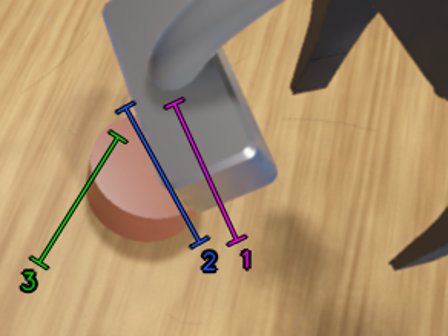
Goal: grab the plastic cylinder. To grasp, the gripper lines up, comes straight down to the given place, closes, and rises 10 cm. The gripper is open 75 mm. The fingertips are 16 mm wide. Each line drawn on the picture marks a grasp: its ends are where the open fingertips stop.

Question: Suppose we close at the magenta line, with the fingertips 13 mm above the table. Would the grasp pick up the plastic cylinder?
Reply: No
